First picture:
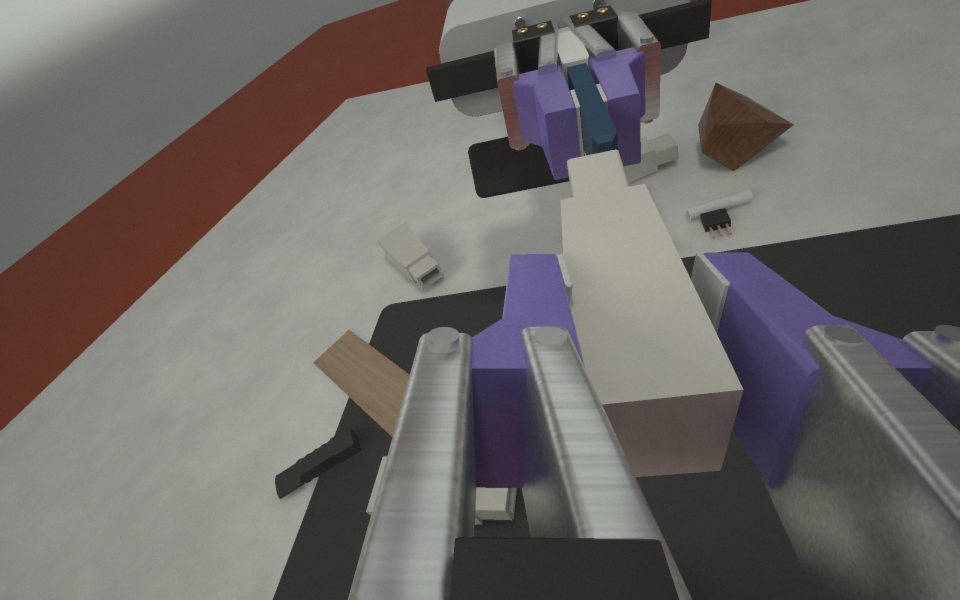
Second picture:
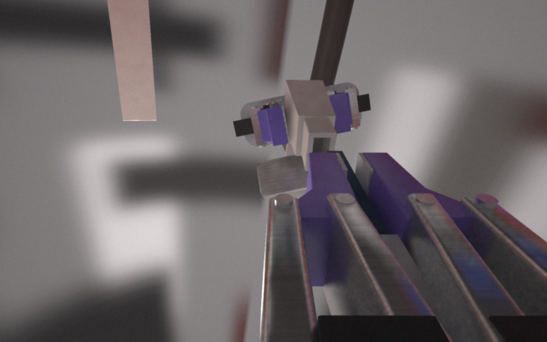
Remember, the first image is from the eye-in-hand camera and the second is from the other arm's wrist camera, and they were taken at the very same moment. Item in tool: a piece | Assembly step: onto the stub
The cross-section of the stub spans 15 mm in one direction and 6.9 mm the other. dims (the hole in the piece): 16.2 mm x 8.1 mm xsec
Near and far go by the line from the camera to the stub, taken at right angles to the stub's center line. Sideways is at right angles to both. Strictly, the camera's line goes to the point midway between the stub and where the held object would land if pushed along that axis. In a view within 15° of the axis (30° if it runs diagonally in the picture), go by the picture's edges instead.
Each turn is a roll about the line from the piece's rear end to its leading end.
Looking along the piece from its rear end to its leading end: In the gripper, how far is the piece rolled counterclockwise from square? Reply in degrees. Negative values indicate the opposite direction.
13
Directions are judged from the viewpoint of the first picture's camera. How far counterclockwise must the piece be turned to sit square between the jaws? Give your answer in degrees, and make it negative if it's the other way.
-13
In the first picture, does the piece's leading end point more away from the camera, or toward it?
Away
